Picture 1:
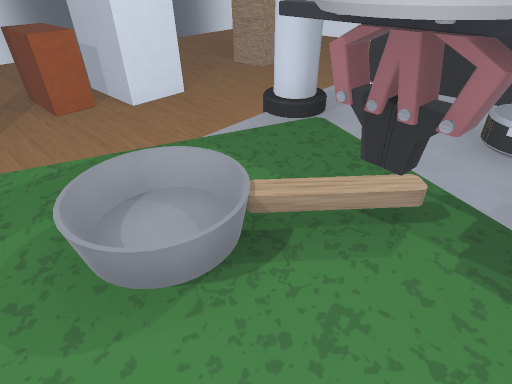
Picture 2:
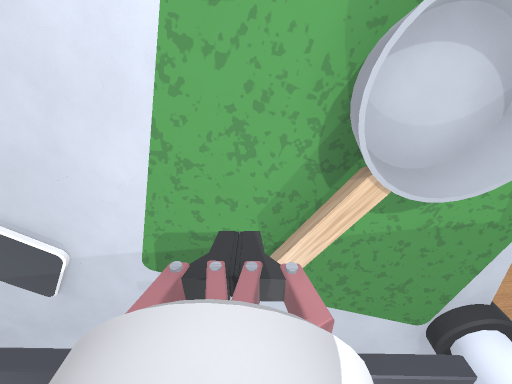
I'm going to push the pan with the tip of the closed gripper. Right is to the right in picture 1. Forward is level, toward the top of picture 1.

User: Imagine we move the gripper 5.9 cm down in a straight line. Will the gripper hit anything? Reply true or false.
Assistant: false
